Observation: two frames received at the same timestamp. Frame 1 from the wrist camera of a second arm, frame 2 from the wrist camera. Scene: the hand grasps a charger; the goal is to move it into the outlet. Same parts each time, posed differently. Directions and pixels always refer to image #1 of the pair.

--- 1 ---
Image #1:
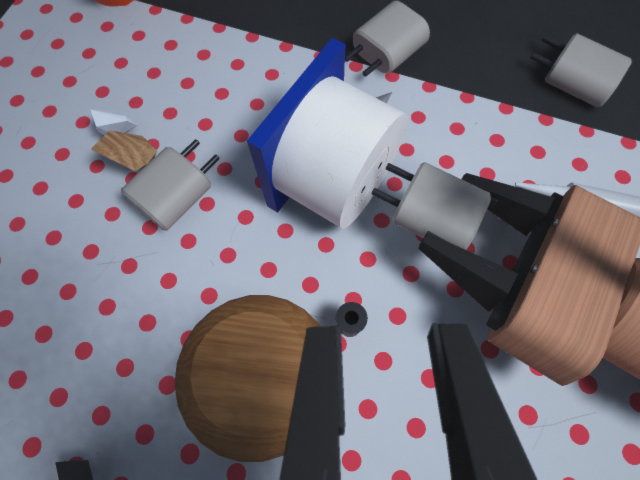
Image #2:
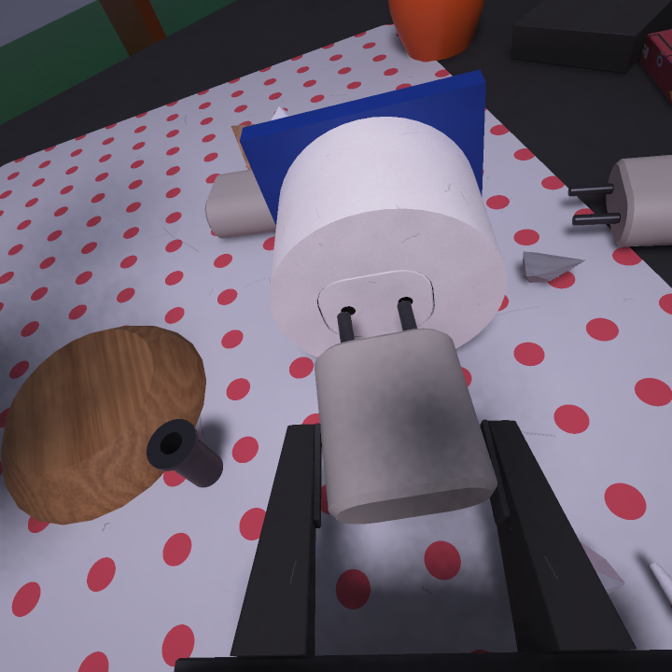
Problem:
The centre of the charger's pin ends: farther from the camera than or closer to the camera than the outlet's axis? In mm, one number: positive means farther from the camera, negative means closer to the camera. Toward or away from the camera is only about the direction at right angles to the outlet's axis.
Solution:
-4.6
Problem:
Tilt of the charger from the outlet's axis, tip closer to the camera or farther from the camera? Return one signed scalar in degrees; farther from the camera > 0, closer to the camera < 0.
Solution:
-5
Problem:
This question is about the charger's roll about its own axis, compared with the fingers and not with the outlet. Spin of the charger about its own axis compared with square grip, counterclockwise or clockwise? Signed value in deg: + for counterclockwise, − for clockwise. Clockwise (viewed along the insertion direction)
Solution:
+8
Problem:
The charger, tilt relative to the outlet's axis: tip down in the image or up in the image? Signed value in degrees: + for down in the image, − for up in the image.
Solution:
+3
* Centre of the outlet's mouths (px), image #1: [371, 177]

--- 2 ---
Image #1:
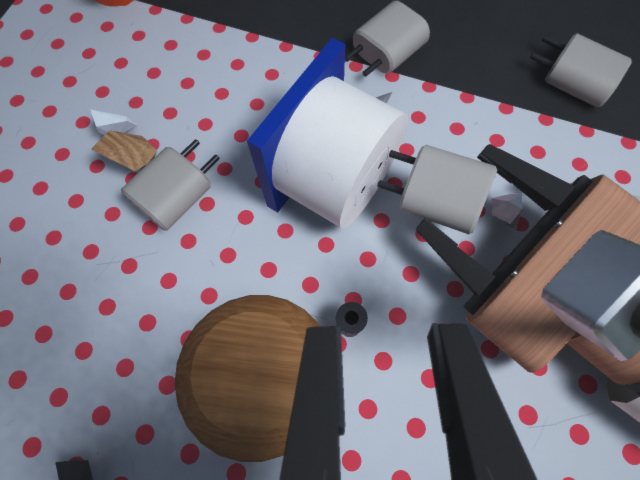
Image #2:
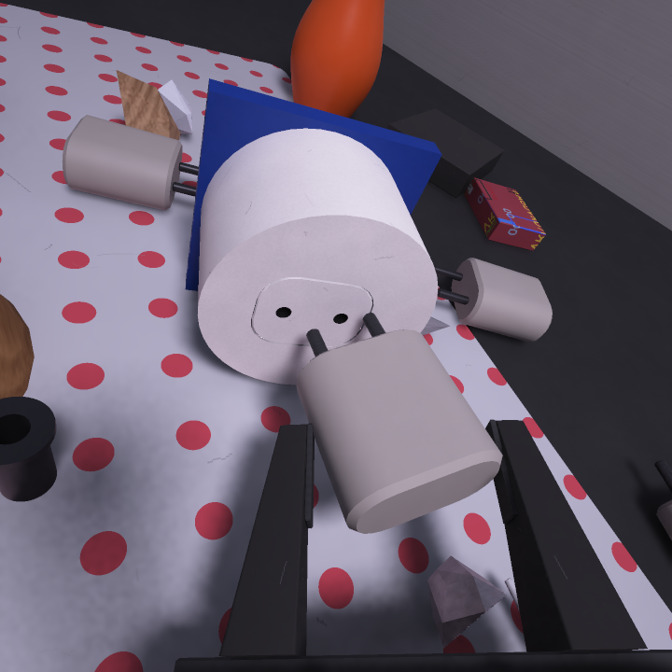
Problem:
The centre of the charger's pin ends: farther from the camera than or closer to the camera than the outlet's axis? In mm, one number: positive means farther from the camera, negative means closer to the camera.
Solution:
+3.7
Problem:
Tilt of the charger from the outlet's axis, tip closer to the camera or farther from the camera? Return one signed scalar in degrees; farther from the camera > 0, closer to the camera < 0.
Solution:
+1
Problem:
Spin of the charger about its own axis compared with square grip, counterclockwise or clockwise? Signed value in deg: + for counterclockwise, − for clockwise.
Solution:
+1
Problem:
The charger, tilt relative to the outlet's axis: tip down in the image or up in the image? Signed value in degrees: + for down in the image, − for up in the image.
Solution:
+10
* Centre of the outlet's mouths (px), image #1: [371, 177]
